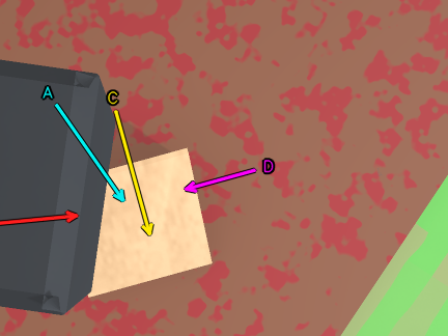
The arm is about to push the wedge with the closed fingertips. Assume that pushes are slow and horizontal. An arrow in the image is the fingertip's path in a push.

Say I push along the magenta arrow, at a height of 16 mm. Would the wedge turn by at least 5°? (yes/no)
no
